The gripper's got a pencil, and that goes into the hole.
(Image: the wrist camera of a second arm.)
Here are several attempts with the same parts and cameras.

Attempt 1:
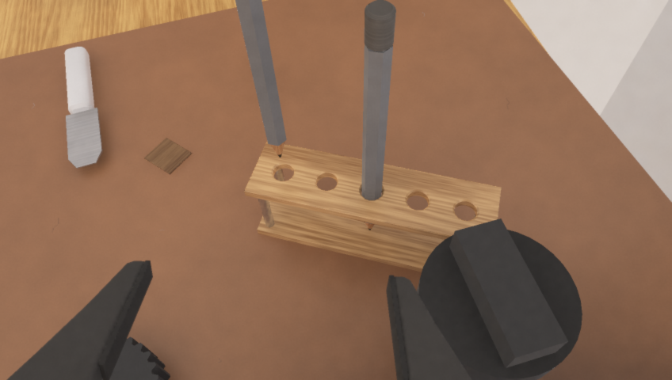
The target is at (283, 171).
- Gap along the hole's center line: 12 mm

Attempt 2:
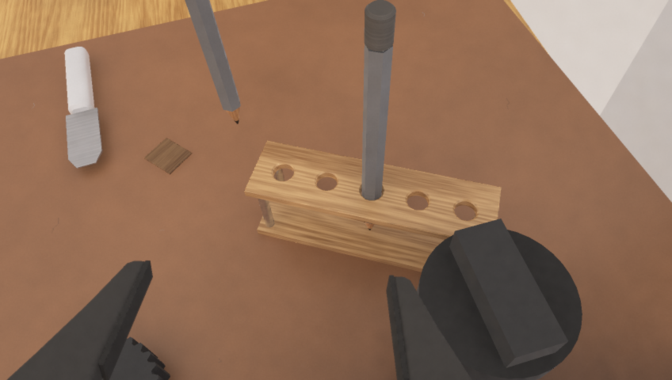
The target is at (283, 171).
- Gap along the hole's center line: 9 mm

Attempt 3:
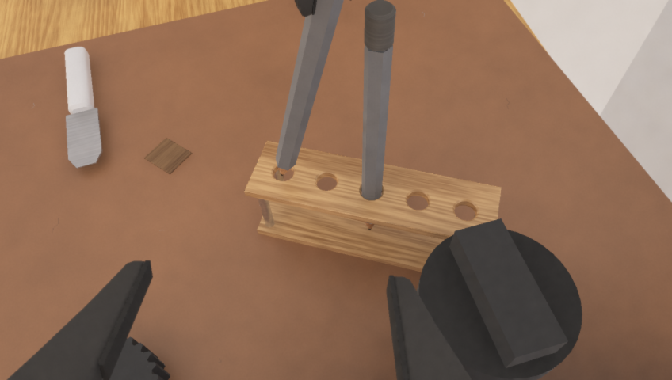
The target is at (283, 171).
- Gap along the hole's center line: 1 mm

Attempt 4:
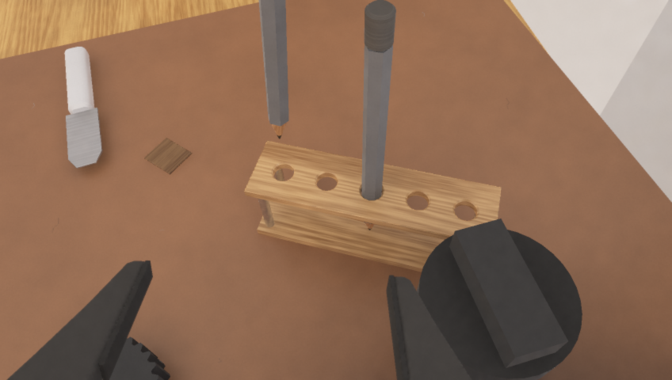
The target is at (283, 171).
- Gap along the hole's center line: 20 mm

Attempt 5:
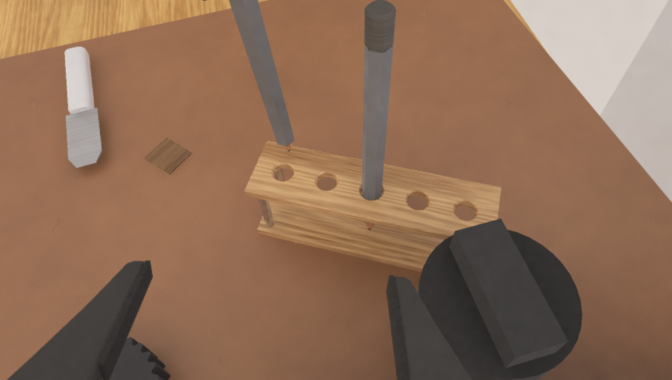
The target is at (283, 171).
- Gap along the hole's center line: 1 mm

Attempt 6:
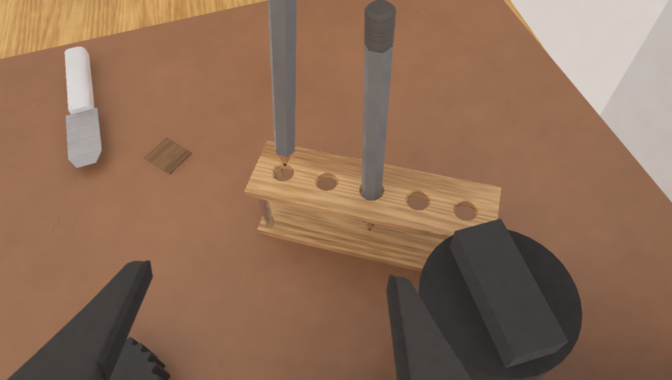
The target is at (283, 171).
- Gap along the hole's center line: 6 mm

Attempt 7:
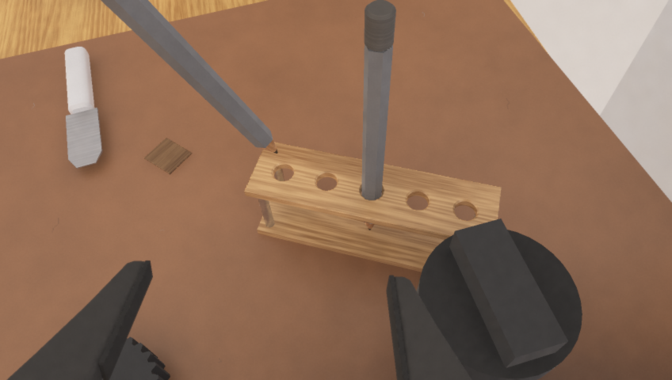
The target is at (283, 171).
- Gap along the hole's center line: 17 mm
